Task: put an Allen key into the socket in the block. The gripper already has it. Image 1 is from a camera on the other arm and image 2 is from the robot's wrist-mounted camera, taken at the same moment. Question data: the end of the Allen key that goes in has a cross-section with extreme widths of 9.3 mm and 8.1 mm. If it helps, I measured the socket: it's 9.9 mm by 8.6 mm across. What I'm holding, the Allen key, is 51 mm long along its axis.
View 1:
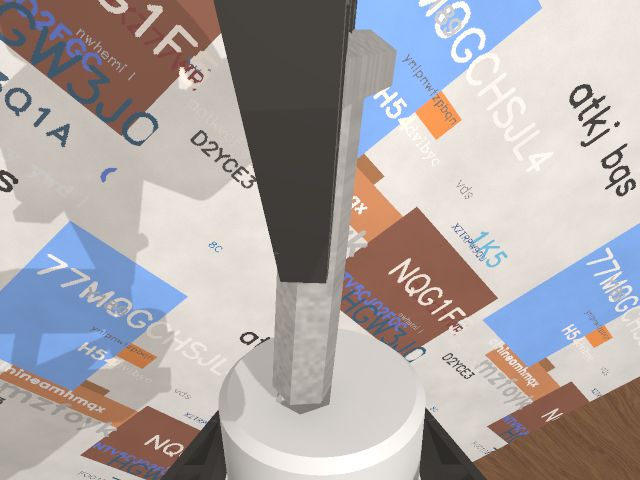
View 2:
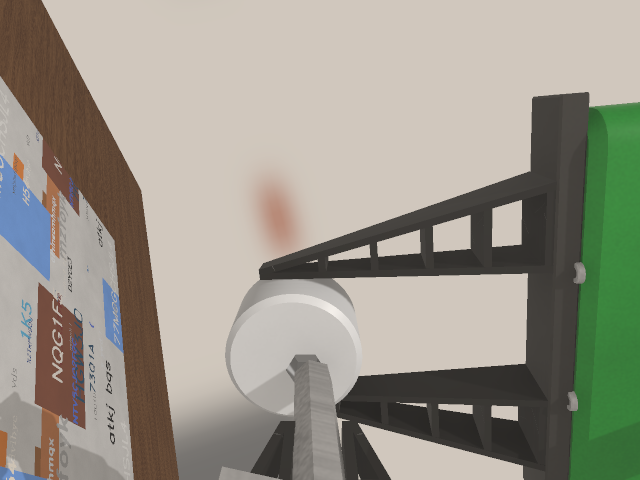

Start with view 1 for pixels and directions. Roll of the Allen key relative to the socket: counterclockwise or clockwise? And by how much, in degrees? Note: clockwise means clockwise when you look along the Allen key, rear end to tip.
16 deg clockwise

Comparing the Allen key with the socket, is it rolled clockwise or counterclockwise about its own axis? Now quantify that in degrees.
16 deg clockwise

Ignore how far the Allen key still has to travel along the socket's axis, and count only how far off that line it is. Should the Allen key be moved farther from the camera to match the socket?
Yes

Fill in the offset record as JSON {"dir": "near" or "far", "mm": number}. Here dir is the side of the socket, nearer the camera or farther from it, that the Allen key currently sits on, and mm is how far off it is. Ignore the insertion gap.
{"dir": "near", "mm": 1.9}

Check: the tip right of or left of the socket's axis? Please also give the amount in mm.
0.3 mm left

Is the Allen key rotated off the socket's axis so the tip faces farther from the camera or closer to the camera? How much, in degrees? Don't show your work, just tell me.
3 deg farther

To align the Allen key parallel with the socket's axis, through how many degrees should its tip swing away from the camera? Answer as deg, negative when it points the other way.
-3
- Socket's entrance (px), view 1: (304, 392)
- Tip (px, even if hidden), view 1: (302, 387)
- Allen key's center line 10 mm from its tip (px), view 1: (306, 335)
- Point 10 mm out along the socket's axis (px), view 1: (302, 340)
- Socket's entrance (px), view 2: (305, 370)
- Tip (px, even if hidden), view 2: (313, 376)
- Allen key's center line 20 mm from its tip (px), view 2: (316, 422)
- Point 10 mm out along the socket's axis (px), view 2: (304, 393)
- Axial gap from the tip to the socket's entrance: 2.7 mm
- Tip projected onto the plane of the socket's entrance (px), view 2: (313, 370)
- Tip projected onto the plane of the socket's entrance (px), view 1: (302, 400)
